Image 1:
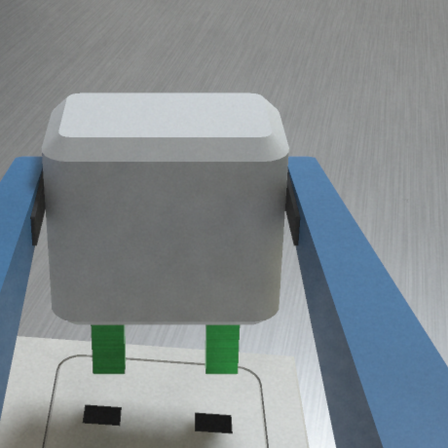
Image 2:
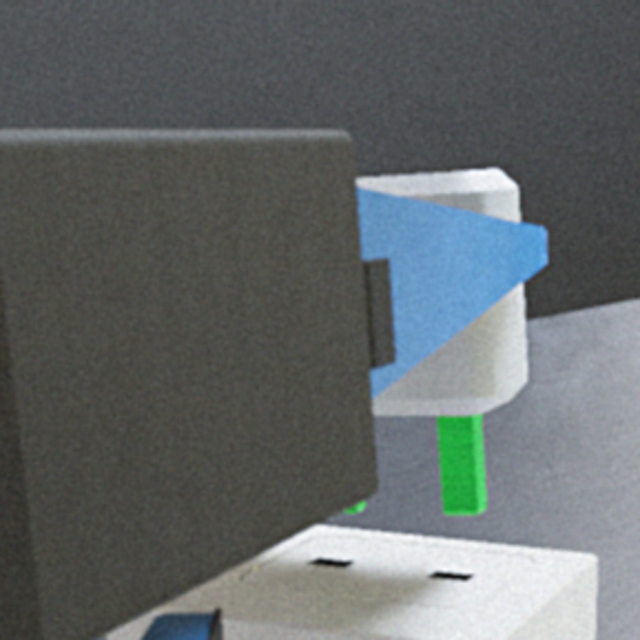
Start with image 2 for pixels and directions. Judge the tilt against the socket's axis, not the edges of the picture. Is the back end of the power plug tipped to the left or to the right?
left

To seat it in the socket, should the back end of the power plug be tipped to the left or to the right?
right

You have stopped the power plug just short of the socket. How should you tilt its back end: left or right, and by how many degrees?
Right, 3.8°

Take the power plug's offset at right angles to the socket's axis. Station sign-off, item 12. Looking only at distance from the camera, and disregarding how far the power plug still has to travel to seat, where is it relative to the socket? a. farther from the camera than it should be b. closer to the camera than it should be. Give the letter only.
a

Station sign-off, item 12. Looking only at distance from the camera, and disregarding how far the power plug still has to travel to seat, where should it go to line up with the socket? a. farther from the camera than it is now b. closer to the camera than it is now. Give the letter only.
b

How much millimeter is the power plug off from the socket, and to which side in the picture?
2.3 mm to the right

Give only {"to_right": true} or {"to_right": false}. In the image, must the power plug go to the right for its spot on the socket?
{"to_right": false}

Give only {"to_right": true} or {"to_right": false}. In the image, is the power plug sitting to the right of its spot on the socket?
{"to_right": true}

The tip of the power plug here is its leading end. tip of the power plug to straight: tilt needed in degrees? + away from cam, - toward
+2.5°

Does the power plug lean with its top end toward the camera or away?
away
